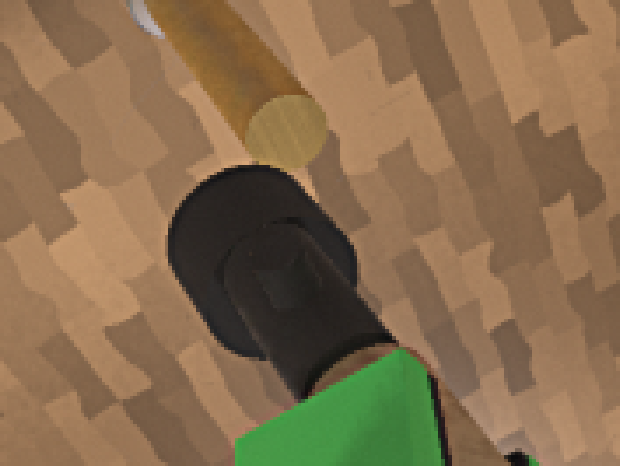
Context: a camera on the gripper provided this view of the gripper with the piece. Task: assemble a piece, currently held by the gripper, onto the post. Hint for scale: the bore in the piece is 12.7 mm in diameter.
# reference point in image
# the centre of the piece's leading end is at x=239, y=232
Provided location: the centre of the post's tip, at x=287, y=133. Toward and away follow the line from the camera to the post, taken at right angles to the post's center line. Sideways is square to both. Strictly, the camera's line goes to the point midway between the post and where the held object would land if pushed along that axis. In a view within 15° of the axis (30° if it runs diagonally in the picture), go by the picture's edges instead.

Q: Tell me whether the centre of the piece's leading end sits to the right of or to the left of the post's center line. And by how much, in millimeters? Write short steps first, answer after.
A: Leading end at x=239, y=232, post at x=287, y=133
Gap along the axis ≈ 19.1 mm
Pushed straight on, it lands at x=198, y=166
Its miss has a component of 91.4 px to the left
Scale that way ≈ 6.97 px/mm
Offset = 91.4 / 6.97 = 13.1 mm
Answer: 13.1 mm left
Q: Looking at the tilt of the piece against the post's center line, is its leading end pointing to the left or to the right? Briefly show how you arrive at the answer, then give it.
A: Leading end at x=239, y=232
30 mm back along its center line: x=337, y=363
If it were straight, that would be at x=319, y=368
The difference has a component of 17.6 px to the right
At about 9.01 px/mm, that's 17.6 / 9.01 = 2.0 mm
Its back end leans asin(2.0 / 30) = 4° that way, so its leading end points to the left
Answer: left
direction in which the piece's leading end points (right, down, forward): [-0.30, -0.63, 0.72]
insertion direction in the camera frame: [-0.23, -0.65, 0.72]
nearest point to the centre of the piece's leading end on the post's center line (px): x=335, y=196
